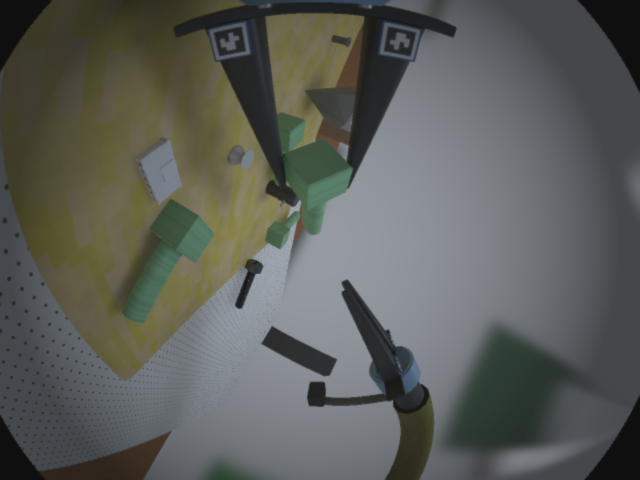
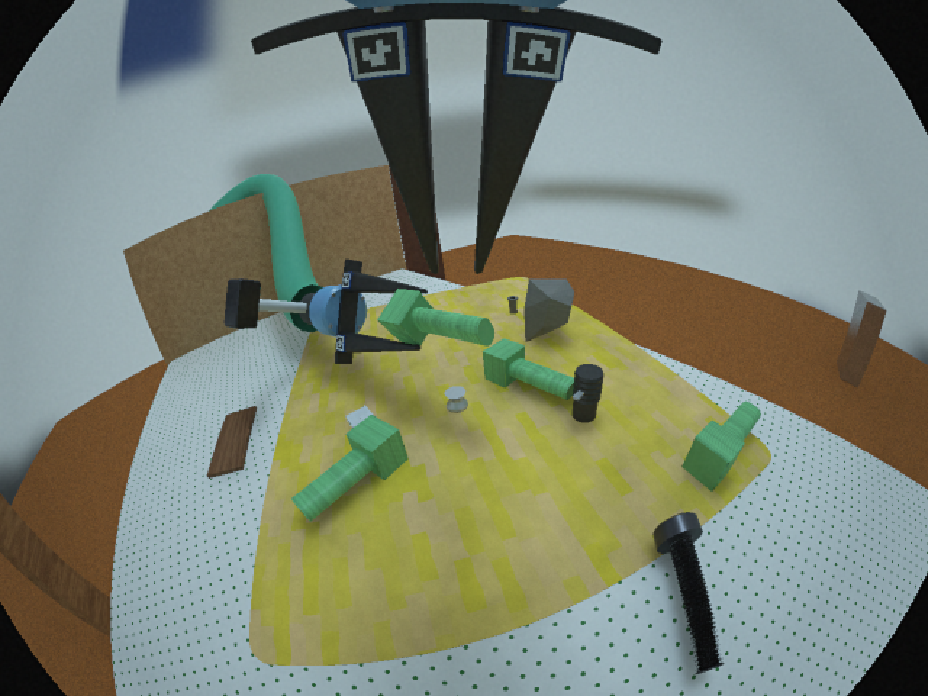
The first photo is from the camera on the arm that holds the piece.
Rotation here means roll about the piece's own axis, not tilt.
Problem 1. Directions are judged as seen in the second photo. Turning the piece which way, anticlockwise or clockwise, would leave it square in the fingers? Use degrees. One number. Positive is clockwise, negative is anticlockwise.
-31
